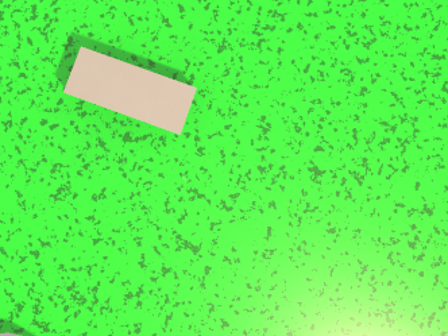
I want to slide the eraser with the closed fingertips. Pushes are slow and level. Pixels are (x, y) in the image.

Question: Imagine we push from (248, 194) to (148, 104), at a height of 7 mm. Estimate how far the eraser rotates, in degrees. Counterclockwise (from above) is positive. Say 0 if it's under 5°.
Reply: 0
